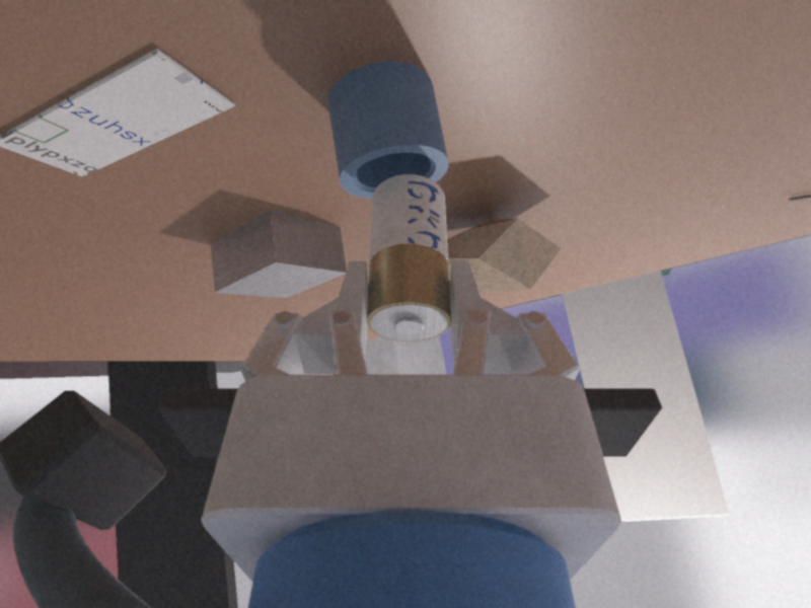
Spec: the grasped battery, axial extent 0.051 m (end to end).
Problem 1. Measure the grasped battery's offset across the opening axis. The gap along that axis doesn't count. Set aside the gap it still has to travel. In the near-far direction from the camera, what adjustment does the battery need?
Move it nearer the camera.
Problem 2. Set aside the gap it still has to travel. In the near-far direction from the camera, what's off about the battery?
It's too far from the camera.
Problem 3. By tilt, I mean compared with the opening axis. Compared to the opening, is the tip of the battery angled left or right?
Right.
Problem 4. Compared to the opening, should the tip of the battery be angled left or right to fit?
Left.
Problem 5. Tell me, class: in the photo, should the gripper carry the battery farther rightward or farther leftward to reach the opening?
It should carry it farther leftward.
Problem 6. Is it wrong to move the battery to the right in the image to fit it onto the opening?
Yes
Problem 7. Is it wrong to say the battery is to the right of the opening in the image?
No
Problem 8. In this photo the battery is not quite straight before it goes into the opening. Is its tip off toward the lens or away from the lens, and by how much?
Away from the lens, 20°
